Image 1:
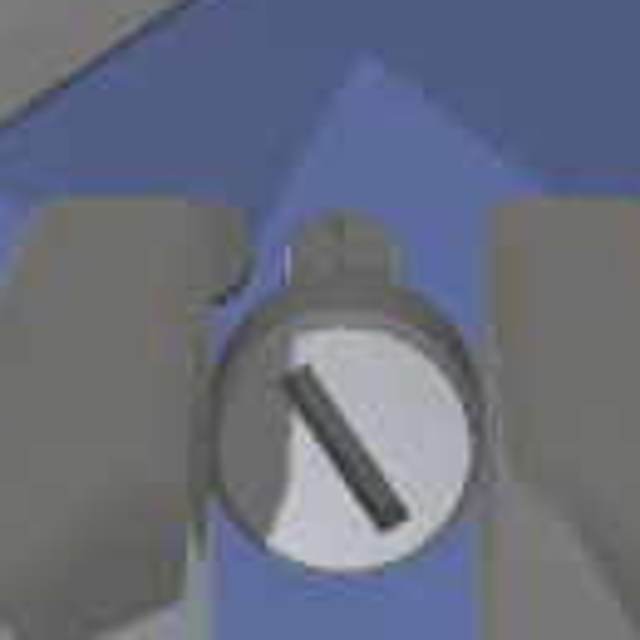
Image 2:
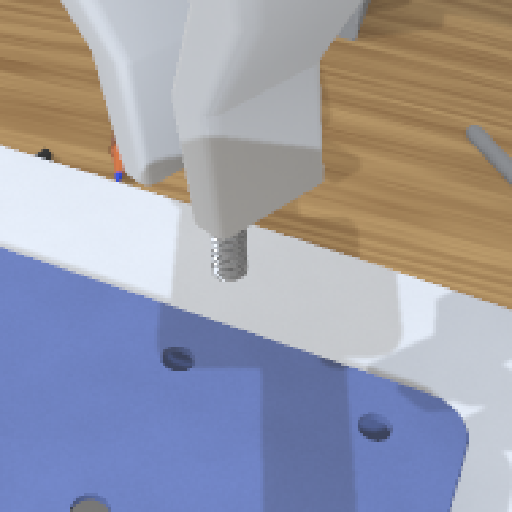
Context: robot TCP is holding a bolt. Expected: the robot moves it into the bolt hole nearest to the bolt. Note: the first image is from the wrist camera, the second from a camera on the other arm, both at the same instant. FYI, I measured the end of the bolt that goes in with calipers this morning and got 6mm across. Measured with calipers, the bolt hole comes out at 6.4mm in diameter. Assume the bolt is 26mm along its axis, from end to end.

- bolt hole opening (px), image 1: (200, 254)
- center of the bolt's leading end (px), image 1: (344, 263)
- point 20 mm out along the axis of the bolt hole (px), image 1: (238, 339)
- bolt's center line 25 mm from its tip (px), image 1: (344, 439)
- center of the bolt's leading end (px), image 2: (229, 271)
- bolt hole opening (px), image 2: (178, 358)
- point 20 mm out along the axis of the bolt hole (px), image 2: (188, 276)
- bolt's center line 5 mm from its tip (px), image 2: (229, 247)
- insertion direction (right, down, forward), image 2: [-0.09, 0.73, 0.67]
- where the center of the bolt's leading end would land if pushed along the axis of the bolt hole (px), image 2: (214, 367)
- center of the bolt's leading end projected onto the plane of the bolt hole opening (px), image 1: (285, 176)
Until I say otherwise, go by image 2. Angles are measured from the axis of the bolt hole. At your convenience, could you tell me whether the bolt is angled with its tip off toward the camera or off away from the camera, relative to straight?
Toward
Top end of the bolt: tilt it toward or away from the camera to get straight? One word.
toward
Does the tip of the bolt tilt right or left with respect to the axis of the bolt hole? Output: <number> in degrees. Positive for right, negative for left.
9
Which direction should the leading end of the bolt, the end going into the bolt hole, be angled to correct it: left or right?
left
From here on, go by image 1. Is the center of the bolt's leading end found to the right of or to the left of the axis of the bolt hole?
right
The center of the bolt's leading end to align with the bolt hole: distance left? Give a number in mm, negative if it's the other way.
5.0
